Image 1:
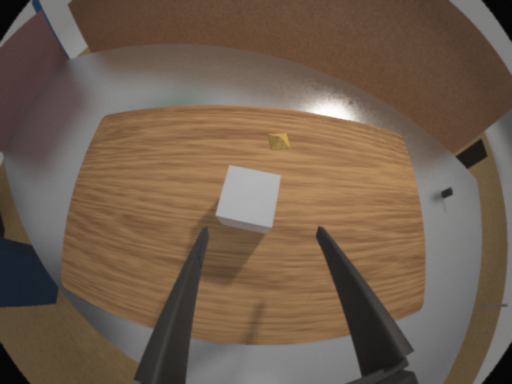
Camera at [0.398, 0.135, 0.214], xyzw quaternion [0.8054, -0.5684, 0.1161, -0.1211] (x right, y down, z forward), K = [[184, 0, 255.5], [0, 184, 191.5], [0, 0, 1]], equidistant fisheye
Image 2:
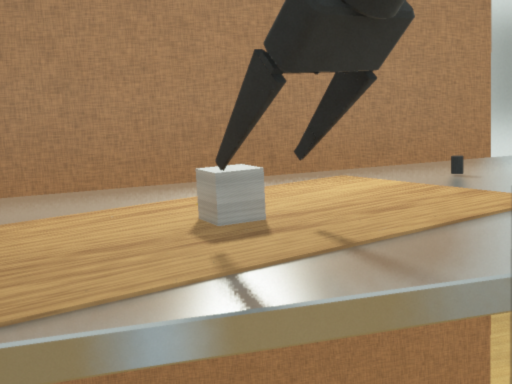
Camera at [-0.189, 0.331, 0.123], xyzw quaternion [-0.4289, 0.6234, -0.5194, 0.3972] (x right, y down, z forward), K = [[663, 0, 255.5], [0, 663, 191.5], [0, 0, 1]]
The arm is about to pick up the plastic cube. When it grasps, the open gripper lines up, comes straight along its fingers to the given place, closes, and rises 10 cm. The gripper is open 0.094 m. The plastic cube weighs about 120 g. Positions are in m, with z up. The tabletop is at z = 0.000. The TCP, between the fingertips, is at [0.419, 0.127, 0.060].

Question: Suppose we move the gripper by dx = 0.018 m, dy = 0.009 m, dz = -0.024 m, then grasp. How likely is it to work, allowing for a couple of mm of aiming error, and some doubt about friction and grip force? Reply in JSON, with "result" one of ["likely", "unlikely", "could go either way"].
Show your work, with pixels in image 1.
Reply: Open fingertips: [211, 215] and [304, 215]
Their height above the table: 0.036 m
Way in: clear.
The fingers overlap it by 0.021 m from their tips.
Width at the pads: 0.052 m
Once gripped, the pads press on it head-on.
Weight: about 120 g
Center of mass: [249, 202]
The pads can hold that.
Answer: {"result": "likely"}
